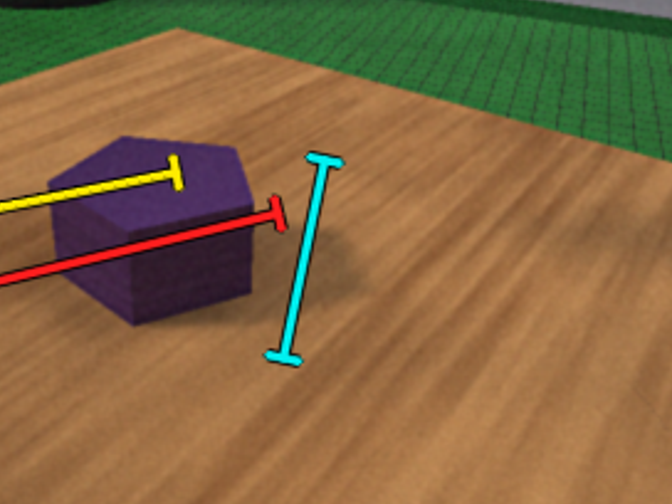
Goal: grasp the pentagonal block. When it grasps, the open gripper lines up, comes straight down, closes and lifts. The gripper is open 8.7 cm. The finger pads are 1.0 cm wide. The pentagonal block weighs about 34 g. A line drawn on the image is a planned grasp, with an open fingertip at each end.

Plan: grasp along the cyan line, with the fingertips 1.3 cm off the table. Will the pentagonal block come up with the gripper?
No
